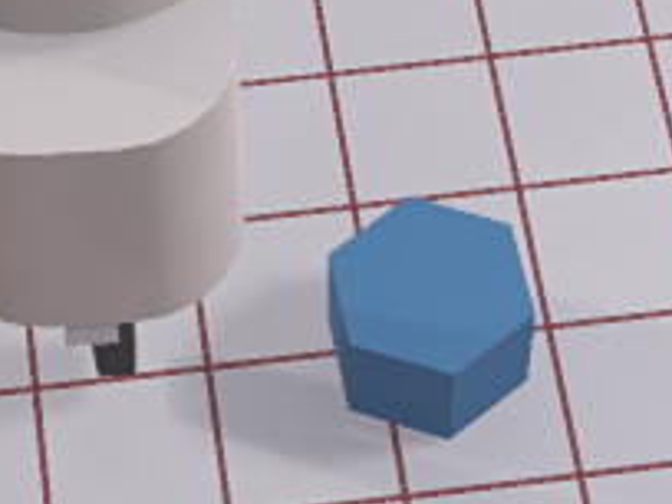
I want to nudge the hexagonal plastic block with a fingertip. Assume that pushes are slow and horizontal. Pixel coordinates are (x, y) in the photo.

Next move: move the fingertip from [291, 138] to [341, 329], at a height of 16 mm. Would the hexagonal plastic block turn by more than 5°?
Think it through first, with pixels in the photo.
In the photo, it goes mostly down.
The center of mass is at [429, 317]. Projected to the push's height, it's at [429, 312].
The push's line passes left of the center of mass.
Pushing down, left of the center of mass, turns it counterclockwise.
Answer: Yes.
